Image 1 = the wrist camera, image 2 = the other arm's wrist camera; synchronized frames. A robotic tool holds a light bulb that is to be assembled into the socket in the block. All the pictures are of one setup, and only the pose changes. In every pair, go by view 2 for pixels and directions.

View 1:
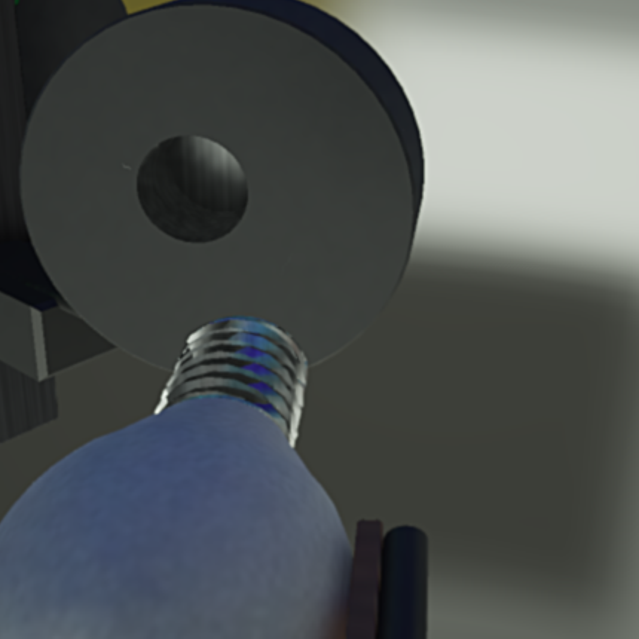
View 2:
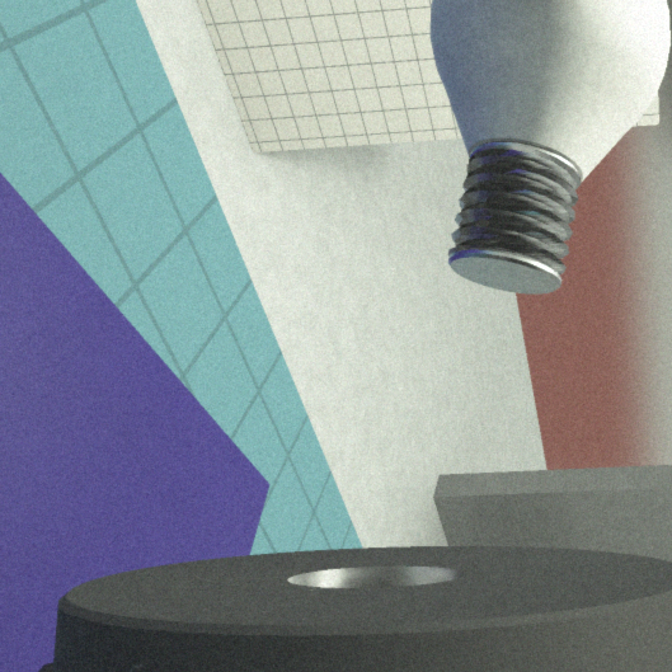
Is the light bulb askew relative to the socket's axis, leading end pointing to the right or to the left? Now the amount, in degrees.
Left, 9.8°
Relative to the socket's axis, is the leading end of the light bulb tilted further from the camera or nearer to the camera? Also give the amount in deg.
Nearer, 1.2°

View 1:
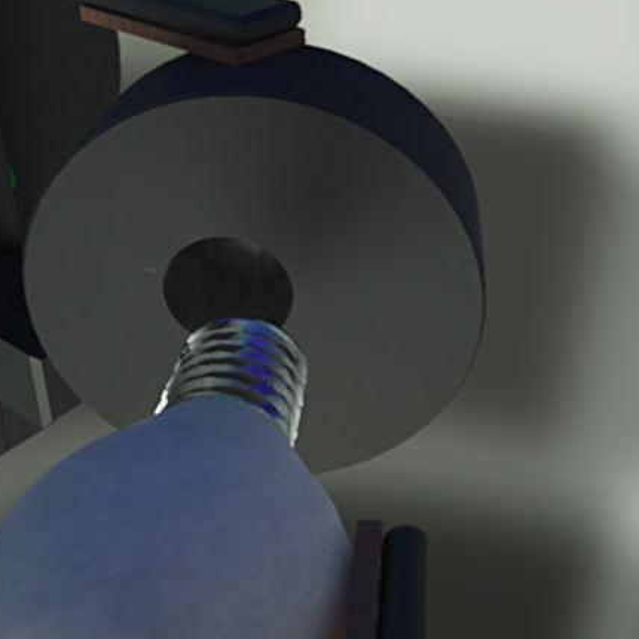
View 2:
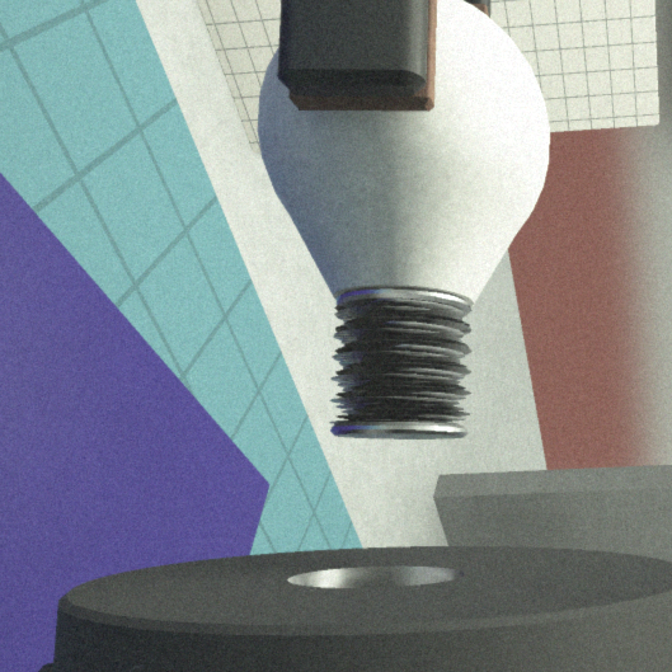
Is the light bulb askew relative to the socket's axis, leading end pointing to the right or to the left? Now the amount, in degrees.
0.0°
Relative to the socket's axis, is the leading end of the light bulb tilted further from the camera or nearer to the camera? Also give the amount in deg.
0.0°

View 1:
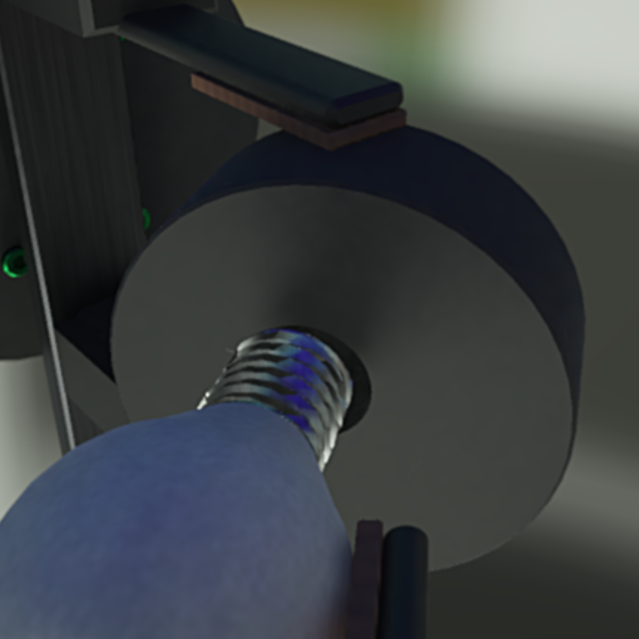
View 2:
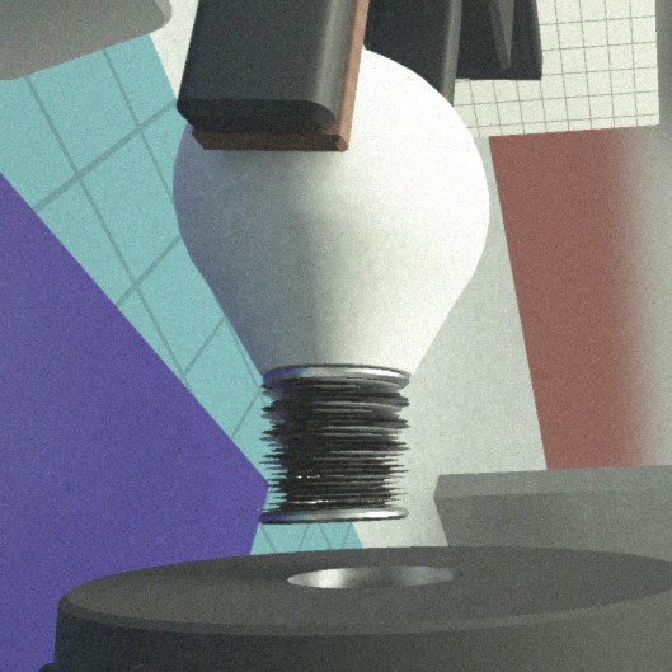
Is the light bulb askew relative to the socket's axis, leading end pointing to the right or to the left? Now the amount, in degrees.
Right, 1.4°
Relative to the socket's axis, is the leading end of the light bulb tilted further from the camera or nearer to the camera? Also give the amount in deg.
Nearer, 2.0°
